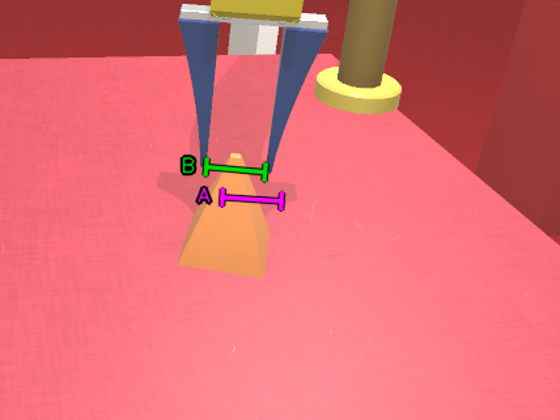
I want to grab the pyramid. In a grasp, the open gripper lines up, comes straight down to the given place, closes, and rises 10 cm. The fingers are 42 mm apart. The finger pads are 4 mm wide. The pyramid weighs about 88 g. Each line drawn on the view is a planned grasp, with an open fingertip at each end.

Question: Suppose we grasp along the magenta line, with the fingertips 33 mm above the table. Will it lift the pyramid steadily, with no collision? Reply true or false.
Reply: false
